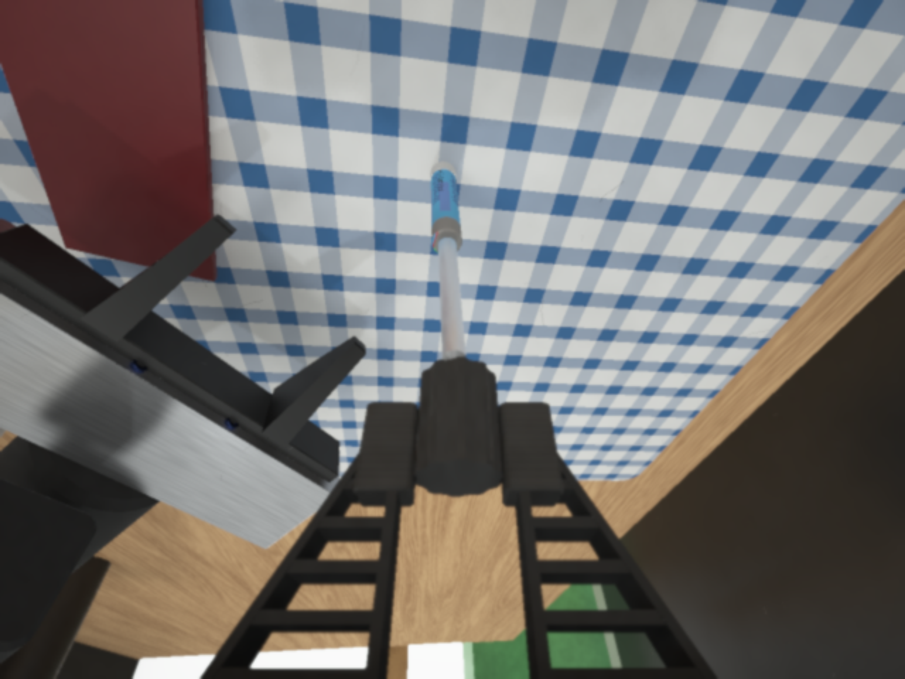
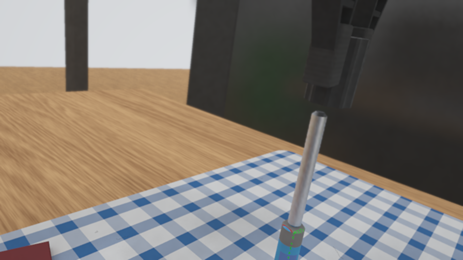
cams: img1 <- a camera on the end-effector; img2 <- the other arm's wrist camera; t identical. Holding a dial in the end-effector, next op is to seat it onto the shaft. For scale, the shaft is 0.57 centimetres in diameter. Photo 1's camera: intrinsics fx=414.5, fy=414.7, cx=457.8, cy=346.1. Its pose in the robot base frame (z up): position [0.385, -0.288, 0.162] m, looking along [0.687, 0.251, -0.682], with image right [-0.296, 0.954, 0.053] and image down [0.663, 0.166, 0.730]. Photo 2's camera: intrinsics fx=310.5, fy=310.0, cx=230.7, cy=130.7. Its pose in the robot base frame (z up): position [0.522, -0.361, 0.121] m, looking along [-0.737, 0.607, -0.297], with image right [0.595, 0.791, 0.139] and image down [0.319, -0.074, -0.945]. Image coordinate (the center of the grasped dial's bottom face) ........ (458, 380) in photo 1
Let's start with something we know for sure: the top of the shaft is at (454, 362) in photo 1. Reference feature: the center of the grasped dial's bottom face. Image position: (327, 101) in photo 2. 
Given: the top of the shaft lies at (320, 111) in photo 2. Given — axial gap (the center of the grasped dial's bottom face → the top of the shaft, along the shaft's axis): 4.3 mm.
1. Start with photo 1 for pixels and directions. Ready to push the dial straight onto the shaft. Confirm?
No. Tilt the dial's back end 3° to the right, pivoting on its leading end. Move the dial 1 mm to the left and 2 mm nearer to the camera. Then slide it straight on.
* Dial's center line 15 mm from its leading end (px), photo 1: (458, 440)
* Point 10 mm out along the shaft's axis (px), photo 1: (456, 397)
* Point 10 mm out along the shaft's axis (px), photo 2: (326, 85)
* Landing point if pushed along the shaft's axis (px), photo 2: (324, 112)
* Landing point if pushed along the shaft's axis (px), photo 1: (457, 366)
